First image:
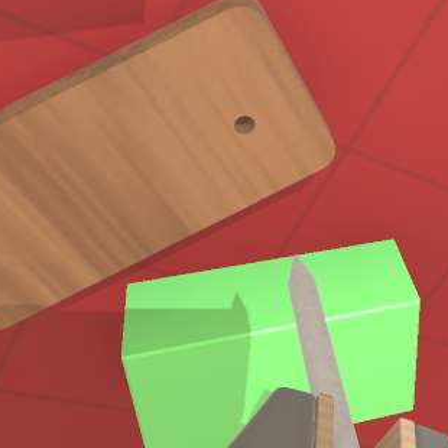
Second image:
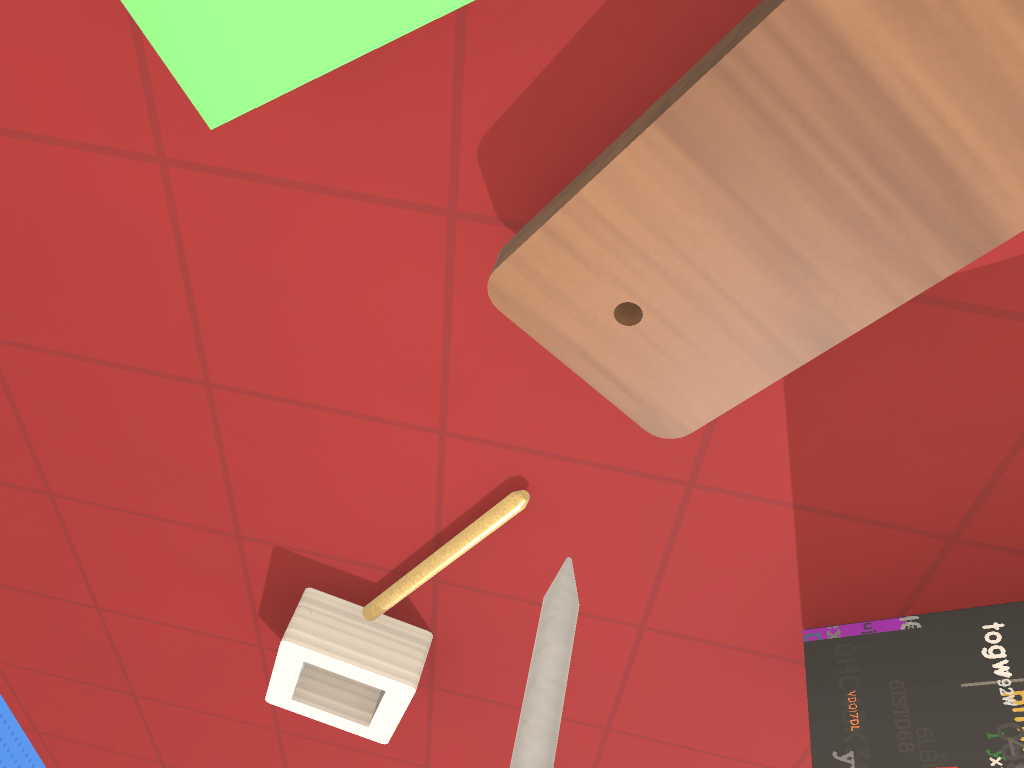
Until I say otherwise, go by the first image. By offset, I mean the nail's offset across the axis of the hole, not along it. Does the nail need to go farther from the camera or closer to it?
Farther from the camera, by 1.9 mm.
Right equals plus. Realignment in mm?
-3.7 mm
